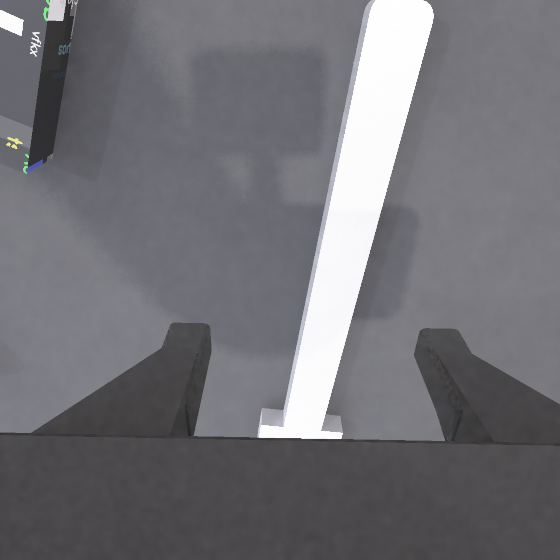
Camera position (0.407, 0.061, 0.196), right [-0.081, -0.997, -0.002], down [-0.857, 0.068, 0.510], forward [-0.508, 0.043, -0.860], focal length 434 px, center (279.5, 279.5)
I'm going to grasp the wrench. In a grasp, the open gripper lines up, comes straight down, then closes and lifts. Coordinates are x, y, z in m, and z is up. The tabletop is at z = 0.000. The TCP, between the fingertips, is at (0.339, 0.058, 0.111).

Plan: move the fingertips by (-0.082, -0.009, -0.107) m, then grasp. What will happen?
It's held firmly, and lifts cleanly.

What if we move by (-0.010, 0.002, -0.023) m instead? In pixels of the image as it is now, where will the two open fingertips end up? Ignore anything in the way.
(221, 318) and (387, 322)

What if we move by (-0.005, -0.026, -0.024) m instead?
(310, 295) and (480, 299)

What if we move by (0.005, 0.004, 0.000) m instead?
(190, 324) and (399, 328)

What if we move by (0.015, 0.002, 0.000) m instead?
(193, 285) and (414, 290)
